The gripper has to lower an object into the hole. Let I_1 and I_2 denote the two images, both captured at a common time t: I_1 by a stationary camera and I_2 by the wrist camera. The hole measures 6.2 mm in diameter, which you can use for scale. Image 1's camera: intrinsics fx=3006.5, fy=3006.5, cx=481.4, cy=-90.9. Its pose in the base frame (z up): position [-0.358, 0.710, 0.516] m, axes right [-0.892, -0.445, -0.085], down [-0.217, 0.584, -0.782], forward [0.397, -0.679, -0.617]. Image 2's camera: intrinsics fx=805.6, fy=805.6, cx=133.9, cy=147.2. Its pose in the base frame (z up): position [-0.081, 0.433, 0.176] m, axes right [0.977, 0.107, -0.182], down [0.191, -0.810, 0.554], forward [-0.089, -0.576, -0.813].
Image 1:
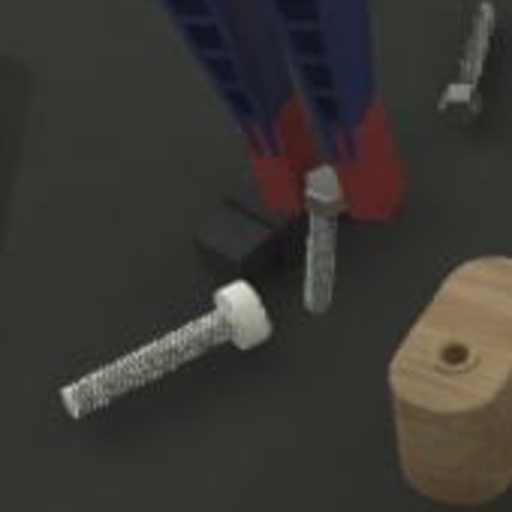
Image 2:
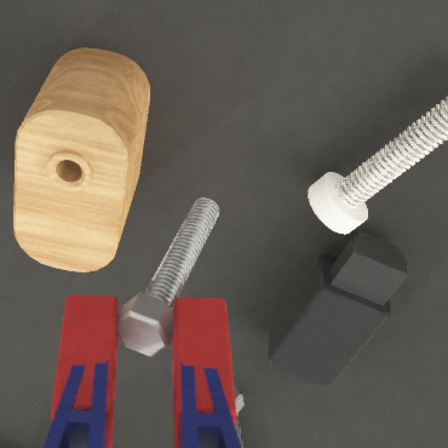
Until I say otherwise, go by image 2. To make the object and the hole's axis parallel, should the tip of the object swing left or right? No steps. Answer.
left
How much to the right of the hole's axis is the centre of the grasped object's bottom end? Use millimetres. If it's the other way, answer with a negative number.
31.7
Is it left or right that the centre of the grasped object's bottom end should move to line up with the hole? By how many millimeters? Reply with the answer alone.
left, 31.7 mm
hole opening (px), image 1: (454, 352)
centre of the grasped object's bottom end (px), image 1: (317, 302)
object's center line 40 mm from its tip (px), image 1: (327, 182)
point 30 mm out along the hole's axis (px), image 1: (442, 255)
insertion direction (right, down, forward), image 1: [0.09, 0.78, 0.62]
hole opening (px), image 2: (67, 173)
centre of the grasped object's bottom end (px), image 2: (206, 208)
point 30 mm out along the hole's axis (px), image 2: (30, 261)
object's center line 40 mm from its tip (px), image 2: (139, 336)
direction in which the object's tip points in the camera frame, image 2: [0.37, -0.51, 0.78]
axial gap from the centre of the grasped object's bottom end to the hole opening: 6.1 mm
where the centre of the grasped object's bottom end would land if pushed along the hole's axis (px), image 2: (209, 191)
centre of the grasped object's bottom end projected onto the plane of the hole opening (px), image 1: (320, 321)
